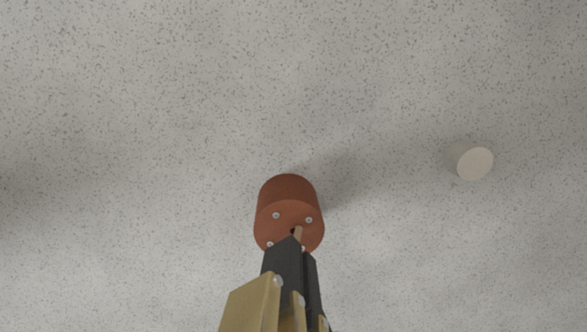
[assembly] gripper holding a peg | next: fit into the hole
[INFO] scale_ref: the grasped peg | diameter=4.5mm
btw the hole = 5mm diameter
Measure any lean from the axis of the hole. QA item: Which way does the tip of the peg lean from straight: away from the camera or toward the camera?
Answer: The tip leans 13° toward the camera.
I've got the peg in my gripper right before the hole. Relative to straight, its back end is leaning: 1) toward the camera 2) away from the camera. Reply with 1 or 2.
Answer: 2
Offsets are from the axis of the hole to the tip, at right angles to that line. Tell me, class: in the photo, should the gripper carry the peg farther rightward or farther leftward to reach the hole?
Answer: It should carry it farther leftward.
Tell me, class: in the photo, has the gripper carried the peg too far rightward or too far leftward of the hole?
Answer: It has carried it too far rightward.
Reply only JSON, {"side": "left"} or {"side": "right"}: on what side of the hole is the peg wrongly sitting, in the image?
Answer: {"side": "right"}
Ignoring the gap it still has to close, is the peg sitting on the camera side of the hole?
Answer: Yes
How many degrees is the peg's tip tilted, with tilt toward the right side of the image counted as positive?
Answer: 16°
